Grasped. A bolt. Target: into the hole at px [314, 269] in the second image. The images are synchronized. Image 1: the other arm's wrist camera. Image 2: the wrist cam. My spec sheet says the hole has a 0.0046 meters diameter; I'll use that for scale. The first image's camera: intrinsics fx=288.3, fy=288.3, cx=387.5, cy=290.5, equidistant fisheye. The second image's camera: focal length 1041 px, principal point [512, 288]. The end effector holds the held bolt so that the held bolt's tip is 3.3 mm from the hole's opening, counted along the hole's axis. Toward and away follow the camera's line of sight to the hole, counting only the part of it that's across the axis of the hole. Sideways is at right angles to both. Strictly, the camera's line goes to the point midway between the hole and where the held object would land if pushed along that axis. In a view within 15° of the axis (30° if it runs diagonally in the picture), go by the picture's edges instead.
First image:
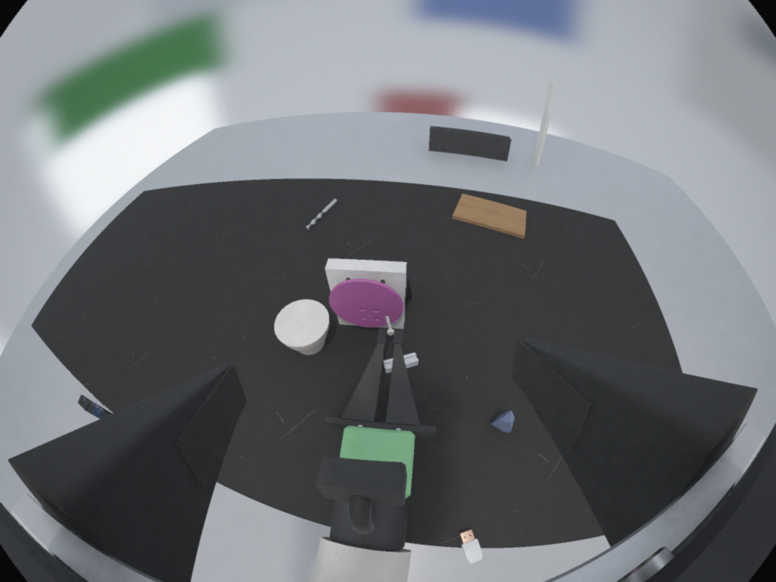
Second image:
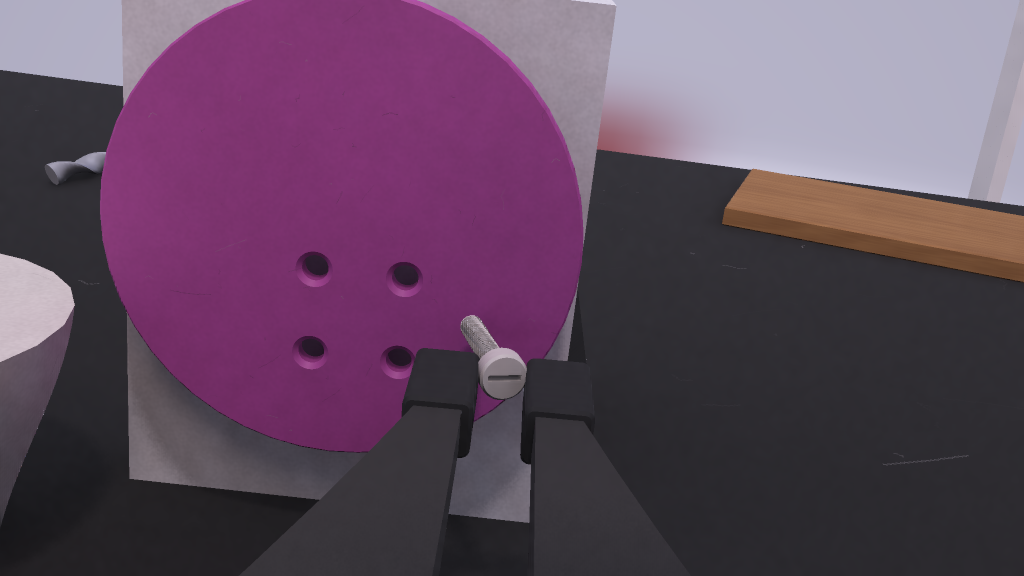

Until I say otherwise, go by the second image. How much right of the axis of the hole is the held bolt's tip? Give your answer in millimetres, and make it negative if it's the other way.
28.6
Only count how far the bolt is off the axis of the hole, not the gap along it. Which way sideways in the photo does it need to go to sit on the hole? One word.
left
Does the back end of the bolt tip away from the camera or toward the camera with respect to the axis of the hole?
Toward
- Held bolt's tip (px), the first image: [386, 316]
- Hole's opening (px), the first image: [362, 309]
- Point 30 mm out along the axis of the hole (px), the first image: [358, 332]
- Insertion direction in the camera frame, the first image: [0.10, -0.75, 0.65]
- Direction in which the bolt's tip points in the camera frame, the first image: [-0.19, -0.72, 0.67]
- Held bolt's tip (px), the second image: [470, 325]
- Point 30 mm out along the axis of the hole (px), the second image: [271, 334]
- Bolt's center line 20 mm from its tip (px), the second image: [499, 370]
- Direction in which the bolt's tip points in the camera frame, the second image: [-0.26, -0.32, 0.91]
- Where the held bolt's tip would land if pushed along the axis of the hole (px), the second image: [472, 318]
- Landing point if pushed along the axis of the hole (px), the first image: [387, 314]
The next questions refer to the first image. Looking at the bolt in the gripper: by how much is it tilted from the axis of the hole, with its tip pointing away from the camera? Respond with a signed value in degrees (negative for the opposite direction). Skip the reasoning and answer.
5
